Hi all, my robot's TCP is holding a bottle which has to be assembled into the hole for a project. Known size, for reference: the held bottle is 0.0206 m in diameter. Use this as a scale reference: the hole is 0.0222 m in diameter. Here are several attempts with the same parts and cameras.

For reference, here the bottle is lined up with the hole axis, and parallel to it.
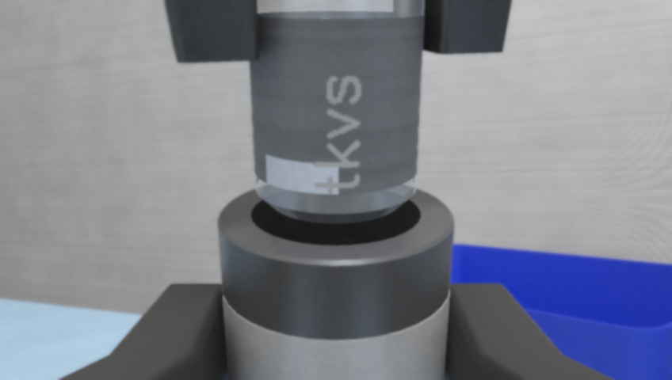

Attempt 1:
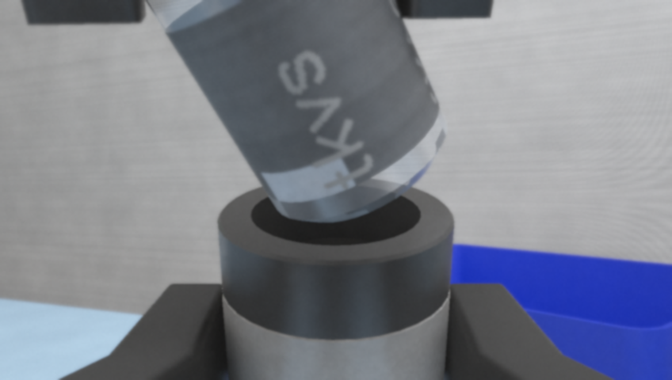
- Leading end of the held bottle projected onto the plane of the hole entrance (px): (364, 242)
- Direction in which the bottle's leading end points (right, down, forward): [0.44, 0.78, 0.44]
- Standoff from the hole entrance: 8.3 mm

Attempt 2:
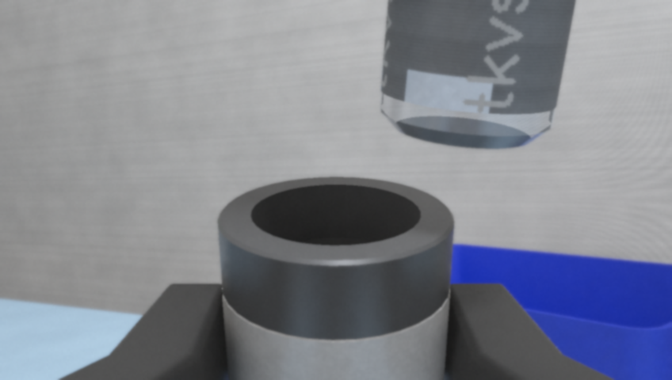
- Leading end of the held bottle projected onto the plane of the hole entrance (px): (455, 214)
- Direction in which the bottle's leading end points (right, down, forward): [-0.06, 0.94, 0.33]
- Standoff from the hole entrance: 11.1 mm

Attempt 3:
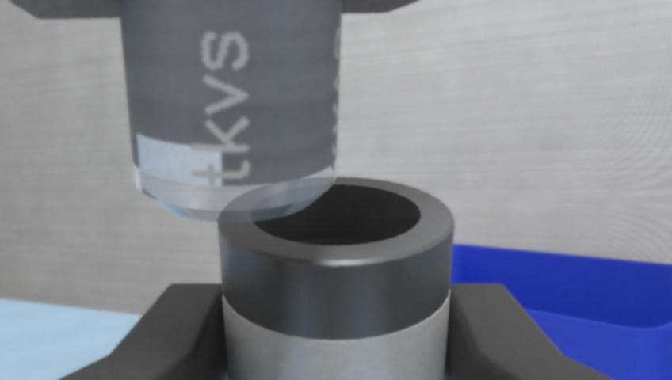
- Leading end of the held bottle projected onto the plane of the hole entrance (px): (242, 253)
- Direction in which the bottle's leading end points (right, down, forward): [-0.03, 0.94, 0.34]
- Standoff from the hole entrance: 7.2 mm

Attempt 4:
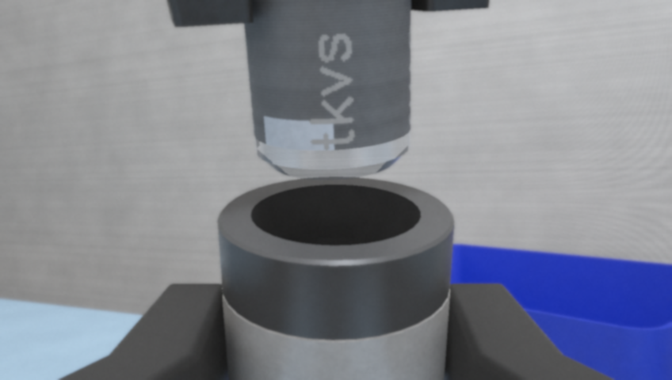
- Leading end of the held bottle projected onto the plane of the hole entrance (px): (333, 199)
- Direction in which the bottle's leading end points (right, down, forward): [0.04, 0.94, 0.34]
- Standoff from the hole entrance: 5.6 mm

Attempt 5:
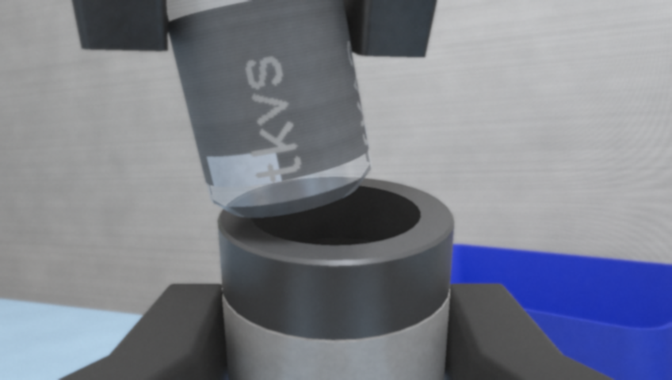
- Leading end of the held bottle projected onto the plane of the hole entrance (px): (295, 215)
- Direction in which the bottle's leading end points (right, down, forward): [0.19, 0.95, 0.24]
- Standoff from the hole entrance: 2.8 mm

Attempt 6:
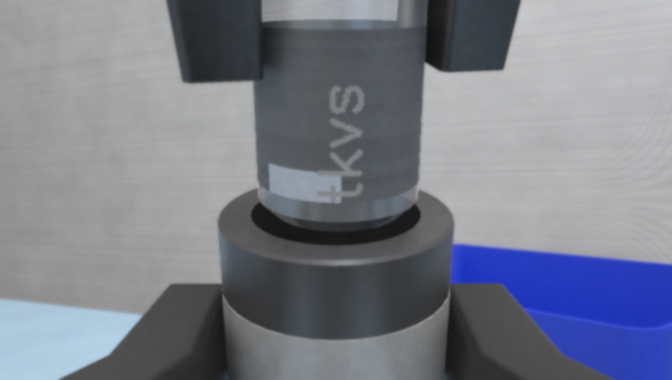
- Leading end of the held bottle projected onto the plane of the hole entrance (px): (338, 210)
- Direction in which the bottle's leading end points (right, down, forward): [0.00, 0.95, 0.32]
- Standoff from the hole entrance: 0.5 mm

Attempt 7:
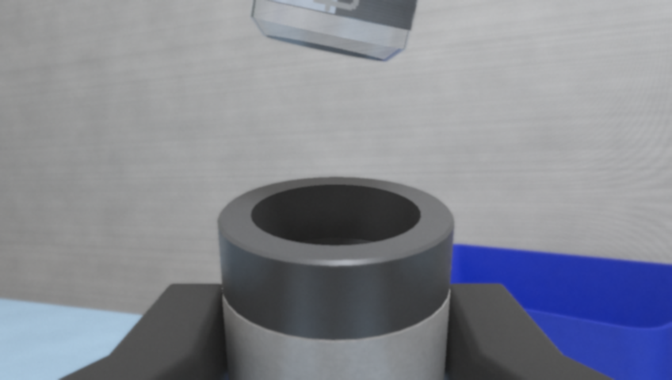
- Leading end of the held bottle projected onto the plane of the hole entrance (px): (326, 194)
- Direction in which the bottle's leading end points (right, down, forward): [-0.20, 0.94, 0.27]
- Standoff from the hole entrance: 20.3 mm
